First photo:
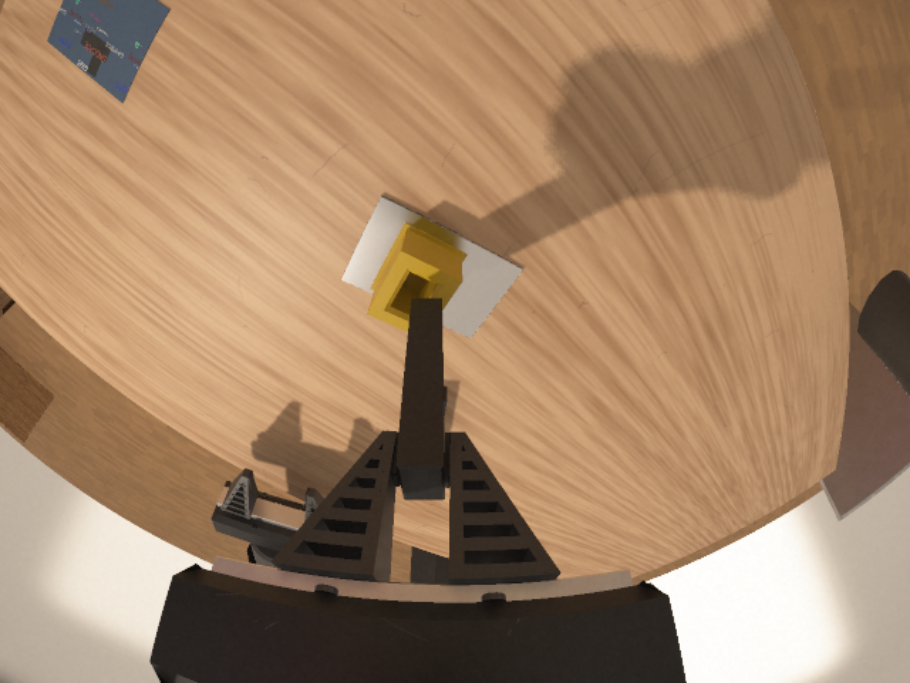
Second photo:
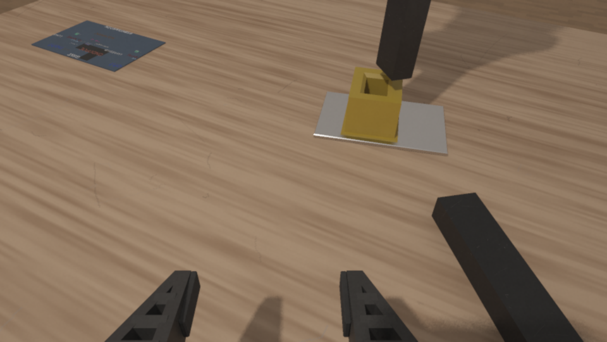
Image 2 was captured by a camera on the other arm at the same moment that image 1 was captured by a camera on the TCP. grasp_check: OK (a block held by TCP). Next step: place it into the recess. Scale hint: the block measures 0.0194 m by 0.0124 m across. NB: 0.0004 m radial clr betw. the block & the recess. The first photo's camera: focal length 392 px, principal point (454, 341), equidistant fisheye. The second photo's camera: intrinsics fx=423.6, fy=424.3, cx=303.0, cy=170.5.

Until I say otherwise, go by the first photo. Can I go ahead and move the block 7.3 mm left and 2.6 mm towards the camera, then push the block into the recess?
No. Turn the block 30° clockwise, as seen from its rear end. Then make that move, and slide it straight in.
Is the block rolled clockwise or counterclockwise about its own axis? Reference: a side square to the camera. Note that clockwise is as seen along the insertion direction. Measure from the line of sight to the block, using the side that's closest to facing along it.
counterclockwise
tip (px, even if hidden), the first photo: (427, 316)
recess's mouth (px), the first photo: (412, 298)
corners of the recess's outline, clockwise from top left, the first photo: (409, 273), (437, 287), (415, 320), (389, 308)
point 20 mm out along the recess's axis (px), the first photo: (408, 325)
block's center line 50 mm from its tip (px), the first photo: (424, 408)
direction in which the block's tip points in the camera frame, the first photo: [-0.03, -0.64, 0.77]
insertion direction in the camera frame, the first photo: [-0.01, -0.63, 0.78]
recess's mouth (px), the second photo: (377, 84)
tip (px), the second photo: (393, 71)
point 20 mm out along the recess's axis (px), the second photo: (382, 51)
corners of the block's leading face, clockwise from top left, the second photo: (377, 65), (394, 63), (409, 78), (391, 81)
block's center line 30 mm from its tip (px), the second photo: (404, 19)
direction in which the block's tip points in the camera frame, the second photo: [-0.05, 0.74, 0.67]
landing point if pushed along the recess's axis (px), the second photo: (390, 85)
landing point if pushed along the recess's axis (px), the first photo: (428, 305)
